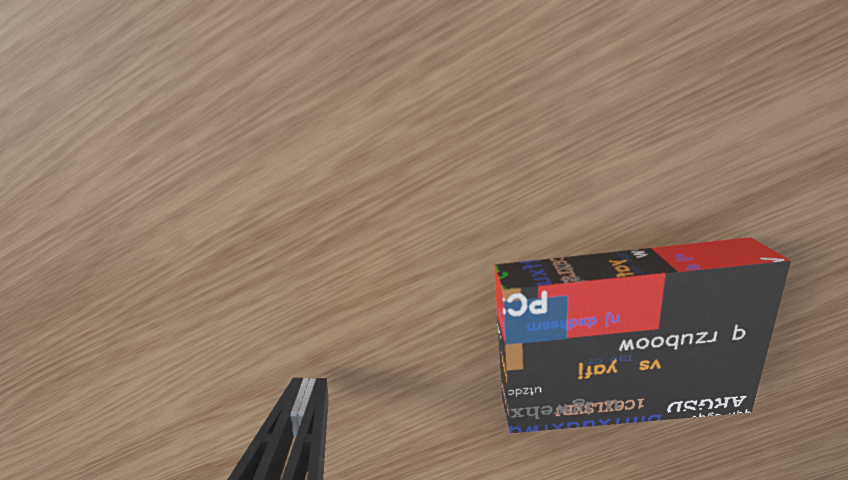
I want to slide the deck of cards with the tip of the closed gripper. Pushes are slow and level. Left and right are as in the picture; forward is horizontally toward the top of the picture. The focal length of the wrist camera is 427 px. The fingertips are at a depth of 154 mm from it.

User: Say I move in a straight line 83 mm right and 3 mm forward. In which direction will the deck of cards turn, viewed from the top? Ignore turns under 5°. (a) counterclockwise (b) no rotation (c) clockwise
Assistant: a
